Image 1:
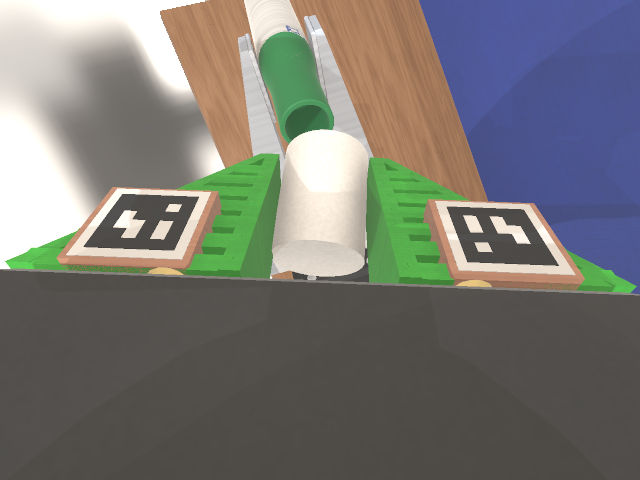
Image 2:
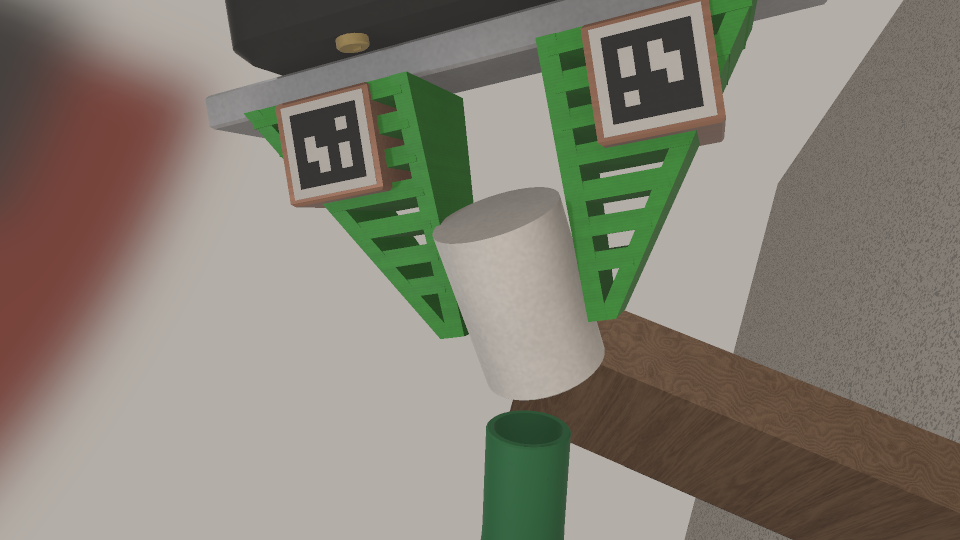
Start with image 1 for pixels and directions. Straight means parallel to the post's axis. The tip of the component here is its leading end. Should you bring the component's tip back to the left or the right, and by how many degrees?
The left, 19.9°
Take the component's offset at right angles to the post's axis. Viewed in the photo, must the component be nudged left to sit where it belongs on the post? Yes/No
Yes
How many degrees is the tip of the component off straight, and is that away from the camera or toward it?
9.2°, toward the camera
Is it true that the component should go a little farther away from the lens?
No
